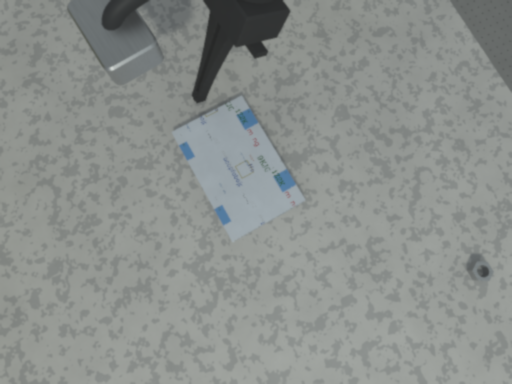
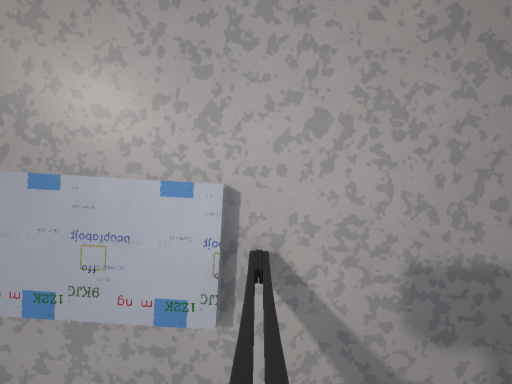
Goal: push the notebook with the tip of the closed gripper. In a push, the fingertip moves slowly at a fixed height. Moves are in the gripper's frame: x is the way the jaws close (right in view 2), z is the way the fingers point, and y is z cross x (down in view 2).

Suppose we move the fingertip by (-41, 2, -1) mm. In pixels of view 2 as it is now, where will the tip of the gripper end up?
(194, 259)

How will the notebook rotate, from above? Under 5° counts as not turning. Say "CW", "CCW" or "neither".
neither
